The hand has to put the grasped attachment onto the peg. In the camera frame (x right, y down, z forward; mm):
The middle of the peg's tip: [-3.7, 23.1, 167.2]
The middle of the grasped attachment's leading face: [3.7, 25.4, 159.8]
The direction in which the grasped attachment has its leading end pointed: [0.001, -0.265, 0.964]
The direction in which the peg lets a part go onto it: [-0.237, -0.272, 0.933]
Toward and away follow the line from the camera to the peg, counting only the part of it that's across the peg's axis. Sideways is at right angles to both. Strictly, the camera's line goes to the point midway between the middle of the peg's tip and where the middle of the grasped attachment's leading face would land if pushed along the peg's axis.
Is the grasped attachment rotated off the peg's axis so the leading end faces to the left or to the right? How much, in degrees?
Right, 11.8°
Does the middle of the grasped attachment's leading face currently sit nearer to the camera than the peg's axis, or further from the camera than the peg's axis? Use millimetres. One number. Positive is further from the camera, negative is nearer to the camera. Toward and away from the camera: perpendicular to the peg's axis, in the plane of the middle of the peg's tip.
3
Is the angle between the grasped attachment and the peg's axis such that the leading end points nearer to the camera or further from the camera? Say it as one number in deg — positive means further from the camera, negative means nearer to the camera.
7.2
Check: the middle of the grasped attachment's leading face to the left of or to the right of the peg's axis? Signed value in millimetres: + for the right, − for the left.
5
